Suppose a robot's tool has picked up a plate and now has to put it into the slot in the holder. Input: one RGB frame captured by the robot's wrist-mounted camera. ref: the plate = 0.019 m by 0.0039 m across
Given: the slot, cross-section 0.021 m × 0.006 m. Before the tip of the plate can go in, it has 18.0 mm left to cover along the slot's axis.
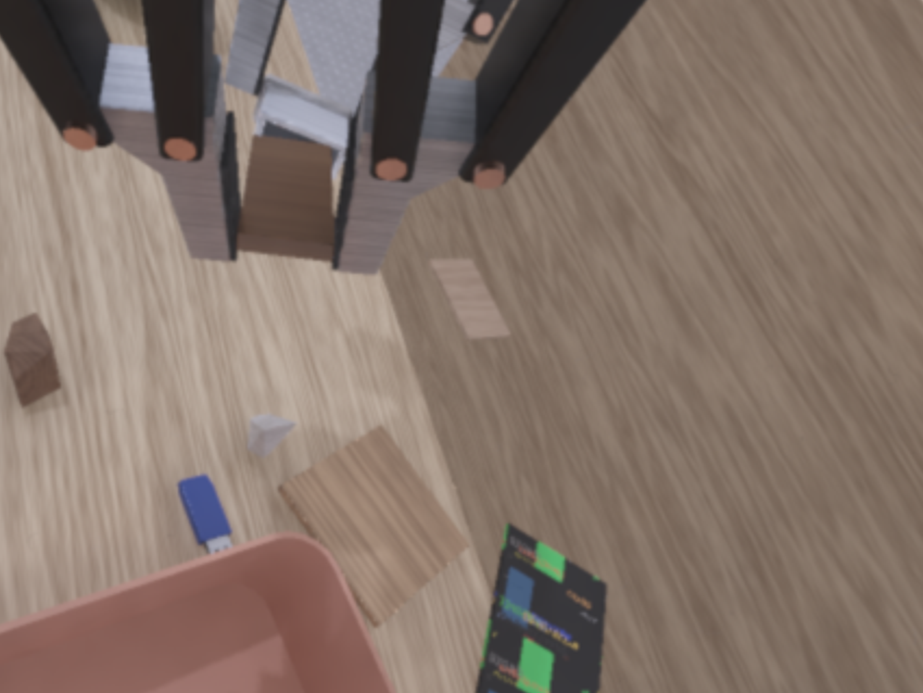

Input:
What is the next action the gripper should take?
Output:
Turn the plate 13 degrees clockwise, as seen from its rear end. Move the plate 2 mm right and 6 mm farther from the camera. Then slide it straight in.
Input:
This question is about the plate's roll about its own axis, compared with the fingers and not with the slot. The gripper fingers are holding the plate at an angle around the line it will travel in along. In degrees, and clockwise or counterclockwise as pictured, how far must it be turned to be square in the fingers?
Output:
3 degrees, counterclockwise
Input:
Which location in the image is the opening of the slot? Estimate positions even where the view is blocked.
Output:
x=299, y=147
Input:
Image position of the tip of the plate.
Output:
x=291, y=148
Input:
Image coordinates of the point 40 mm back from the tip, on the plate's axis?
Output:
x=286, y=230
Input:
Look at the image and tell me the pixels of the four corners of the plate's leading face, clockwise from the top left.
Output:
x=253, y=134, x=331, y=144, x=328, y=161, x=251, y=151
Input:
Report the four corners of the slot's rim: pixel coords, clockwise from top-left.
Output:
x=265, y=120, x=339, y=151, x=331, y=172, x=258, y=143
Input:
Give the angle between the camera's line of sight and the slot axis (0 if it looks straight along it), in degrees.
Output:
21 degrees
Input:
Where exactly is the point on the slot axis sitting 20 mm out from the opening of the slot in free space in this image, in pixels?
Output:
x=295, y=179
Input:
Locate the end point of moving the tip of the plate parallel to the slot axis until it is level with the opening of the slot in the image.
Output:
x=295, y=120
